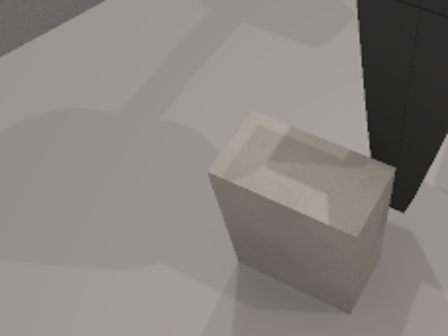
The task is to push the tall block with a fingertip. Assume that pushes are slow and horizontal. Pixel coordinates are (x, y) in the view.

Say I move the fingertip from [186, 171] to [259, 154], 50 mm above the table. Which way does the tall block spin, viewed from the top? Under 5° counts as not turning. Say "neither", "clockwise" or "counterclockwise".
clockwise
